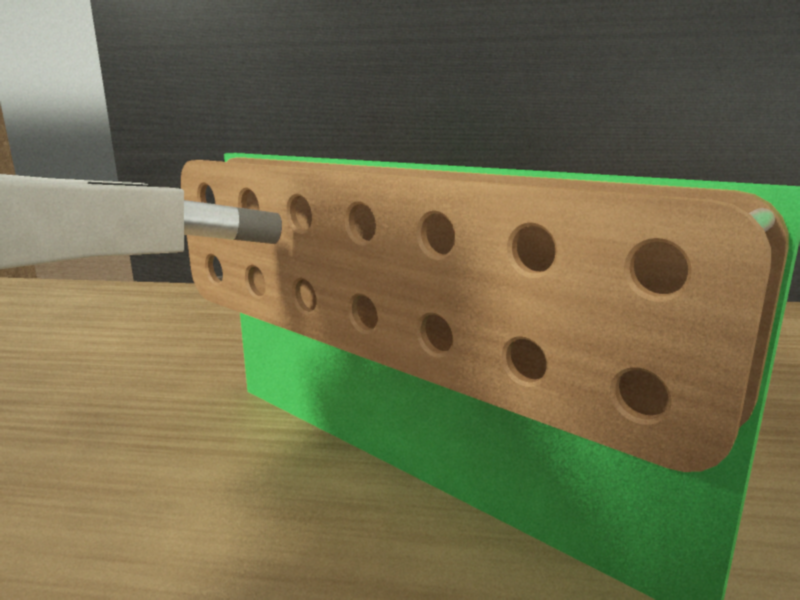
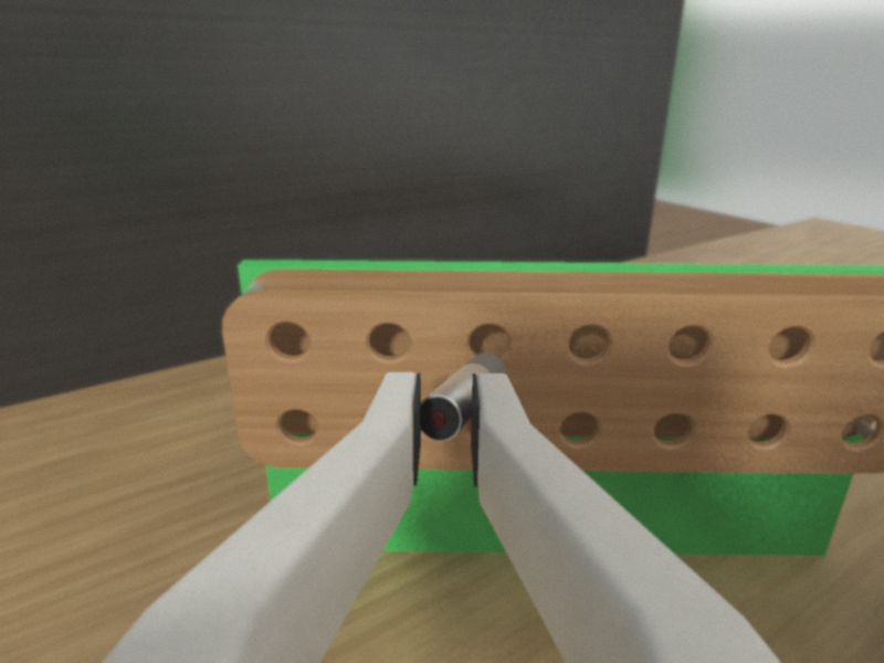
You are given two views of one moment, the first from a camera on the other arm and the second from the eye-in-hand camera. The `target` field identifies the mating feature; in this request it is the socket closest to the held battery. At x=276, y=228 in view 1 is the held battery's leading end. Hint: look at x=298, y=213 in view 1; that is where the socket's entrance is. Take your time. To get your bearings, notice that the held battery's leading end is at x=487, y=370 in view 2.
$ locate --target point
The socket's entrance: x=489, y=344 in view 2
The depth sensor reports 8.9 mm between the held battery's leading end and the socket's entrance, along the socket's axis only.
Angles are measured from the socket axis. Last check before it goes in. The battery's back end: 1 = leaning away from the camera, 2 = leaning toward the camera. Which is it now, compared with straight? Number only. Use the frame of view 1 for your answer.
1

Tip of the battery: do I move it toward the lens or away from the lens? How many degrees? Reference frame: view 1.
Away from the lens, 15°

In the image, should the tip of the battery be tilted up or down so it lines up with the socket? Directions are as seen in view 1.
up

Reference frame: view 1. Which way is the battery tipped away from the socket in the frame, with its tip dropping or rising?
dropping

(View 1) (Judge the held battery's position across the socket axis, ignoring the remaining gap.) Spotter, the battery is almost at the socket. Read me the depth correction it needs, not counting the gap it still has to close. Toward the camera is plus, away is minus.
+2 mm

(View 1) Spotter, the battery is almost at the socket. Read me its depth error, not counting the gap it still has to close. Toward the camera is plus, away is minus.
-2 mm
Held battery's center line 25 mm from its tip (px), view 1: x=199, y=219
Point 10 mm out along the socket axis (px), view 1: x=275, y=217
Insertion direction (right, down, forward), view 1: [0.66, -0.23, 0.71]
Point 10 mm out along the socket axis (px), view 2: x=491, y=359
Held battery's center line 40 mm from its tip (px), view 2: x=444, y=413
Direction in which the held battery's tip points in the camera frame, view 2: [0.31, -0.18, 0.93]
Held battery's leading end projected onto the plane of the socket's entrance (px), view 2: x=485, y=356
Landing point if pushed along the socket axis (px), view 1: x=297, y=225
